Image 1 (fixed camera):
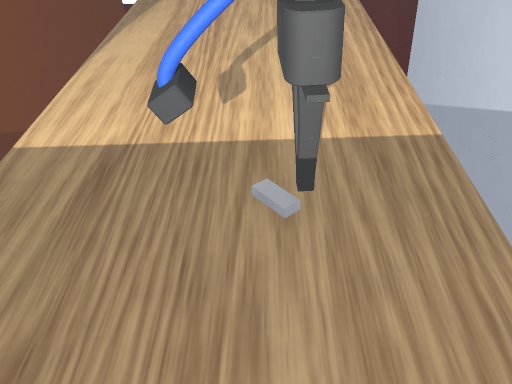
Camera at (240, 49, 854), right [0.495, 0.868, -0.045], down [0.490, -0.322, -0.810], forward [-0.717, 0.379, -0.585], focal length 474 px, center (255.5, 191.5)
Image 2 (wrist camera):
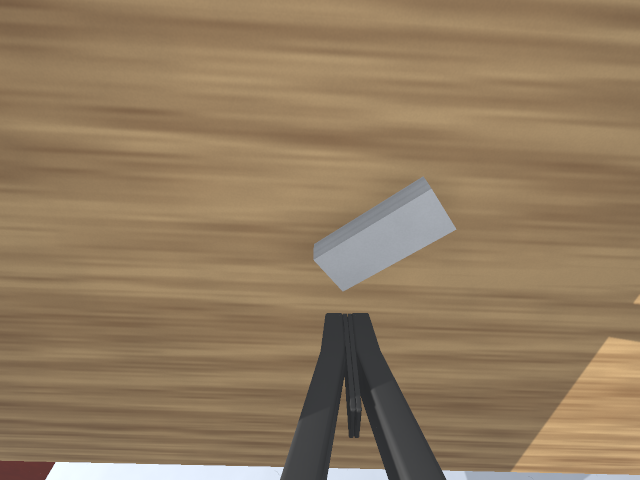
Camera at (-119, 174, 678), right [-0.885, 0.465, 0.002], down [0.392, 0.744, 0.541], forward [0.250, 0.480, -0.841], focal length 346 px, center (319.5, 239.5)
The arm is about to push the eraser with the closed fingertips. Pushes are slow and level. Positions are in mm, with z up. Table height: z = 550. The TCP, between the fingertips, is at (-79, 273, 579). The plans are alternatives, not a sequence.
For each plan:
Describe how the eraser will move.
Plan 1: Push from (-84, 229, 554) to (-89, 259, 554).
It slides, and turns counterclockwise by about 40° (seen from above).
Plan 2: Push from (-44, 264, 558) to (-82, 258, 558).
It slides along with almost no turn.
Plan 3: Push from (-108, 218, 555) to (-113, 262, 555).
It slides, and turns clockwise by about 35° (seen from above).
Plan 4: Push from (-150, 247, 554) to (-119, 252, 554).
It slides along with almost no turn.
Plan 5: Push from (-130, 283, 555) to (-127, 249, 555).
It slides, and turns counterclockwise by about 40° (seen from above).
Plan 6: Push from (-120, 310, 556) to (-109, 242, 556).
It slides, and turns counterclockwise by about 50° (seen from above).
